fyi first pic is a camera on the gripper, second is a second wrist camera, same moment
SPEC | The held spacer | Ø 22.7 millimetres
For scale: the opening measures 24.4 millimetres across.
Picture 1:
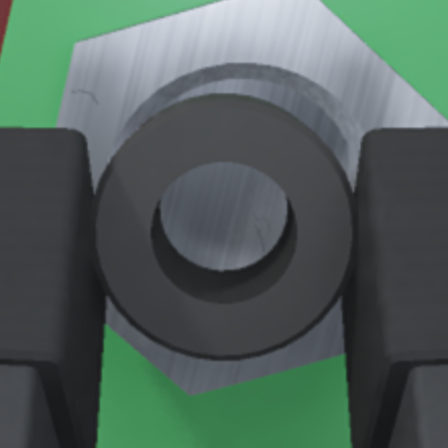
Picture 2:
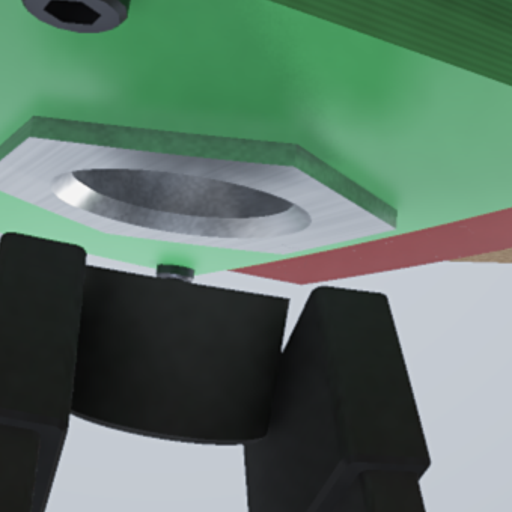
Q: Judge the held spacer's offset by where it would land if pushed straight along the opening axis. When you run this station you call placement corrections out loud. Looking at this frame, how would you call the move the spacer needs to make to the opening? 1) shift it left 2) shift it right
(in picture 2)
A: 1
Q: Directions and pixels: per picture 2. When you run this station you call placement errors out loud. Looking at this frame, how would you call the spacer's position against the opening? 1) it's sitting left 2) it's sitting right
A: 2
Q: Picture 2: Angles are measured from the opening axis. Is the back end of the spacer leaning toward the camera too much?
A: No
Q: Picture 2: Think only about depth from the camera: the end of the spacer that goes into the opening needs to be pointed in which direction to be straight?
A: Away from the camera
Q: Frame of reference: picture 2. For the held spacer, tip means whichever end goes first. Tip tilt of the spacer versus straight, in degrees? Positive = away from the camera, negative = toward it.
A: -8°
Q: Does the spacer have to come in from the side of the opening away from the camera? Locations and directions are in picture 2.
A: Yes
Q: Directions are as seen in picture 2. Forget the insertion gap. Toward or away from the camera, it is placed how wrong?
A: Too far away from the camera
